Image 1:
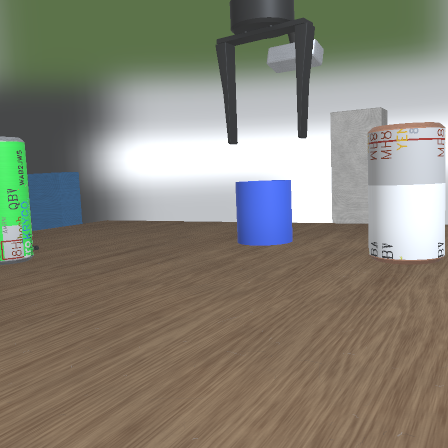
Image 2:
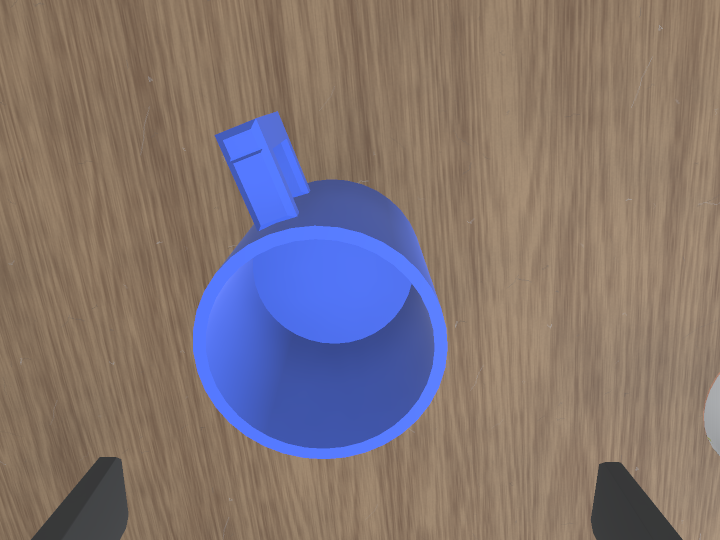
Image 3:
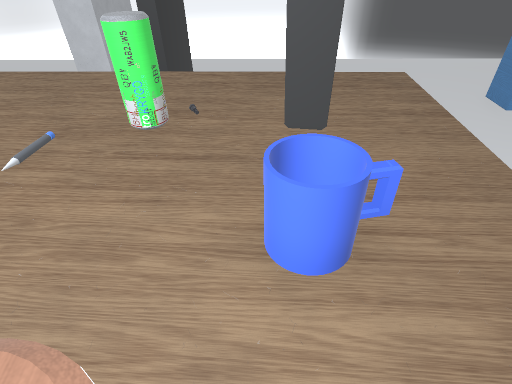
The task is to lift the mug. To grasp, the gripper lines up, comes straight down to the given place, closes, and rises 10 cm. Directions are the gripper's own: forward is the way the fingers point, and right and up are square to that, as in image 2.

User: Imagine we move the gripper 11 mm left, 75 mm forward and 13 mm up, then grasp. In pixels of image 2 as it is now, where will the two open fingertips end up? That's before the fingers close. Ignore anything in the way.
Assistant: (177, 295) and (475, 298)

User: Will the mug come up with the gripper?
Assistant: Yes.
